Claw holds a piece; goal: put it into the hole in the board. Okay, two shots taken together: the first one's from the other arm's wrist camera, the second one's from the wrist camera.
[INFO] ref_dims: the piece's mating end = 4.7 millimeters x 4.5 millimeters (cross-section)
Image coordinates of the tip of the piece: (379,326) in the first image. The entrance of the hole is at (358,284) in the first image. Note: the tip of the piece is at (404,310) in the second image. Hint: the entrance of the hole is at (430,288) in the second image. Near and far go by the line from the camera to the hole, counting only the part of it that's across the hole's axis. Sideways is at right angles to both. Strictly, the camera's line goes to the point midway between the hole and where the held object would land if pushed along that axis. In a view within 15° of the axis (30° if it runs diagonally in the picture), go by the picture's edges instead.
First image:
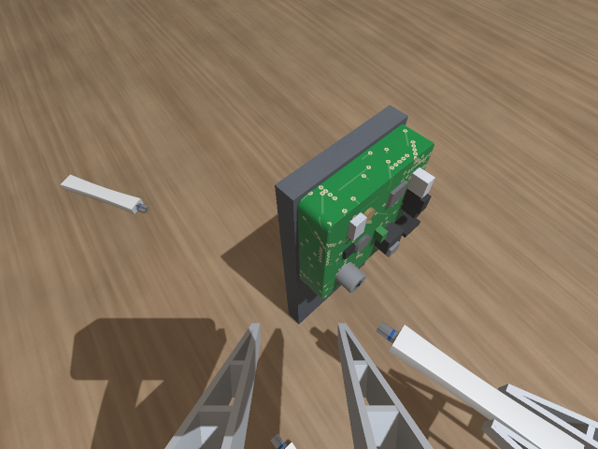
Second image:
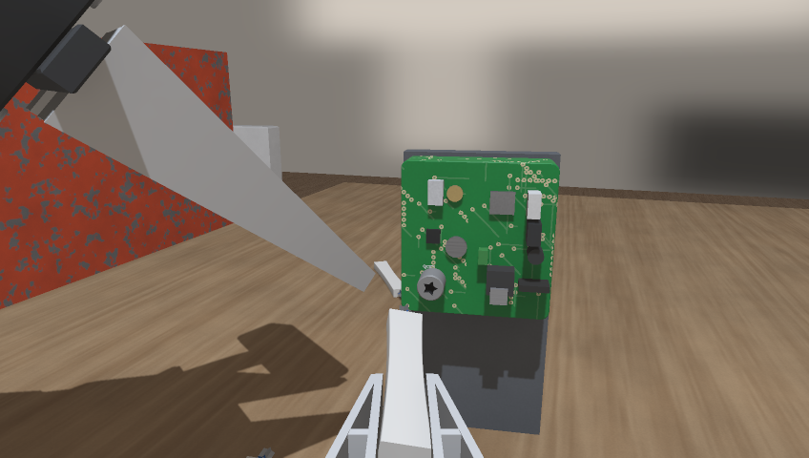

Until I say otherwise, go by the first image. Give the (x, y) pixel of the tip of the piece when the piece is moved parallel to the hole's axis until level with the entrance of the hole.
(347,296)
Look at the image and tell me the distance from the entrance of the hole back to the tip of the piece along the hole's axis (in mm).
16.2 mm
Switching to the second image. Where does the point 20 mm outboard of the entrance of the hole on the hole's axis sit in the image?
(422,311)
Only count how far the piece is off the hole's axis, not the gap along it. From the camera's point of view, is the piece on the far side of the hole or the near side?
The far side
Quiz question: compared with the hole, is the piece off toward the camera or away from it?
Away from it
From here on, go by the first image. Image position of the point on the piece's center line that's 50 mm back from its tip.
(512,417)
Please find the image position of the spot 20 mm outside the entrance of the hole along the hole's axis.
(398,320)
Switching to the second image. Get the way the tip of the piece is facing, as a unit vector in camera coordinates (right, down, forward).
[0.00, -0.26, 0.97]
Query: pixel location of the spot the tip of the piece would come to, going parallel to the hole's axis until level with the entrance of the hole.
(412,291)
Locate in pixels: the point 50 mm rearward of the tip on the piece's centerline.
(404,399)
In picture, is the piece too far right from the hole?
No
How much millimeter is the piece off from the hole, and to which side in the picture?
5.4 mm to the left
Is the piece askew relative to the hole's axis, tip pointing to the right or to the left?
Left
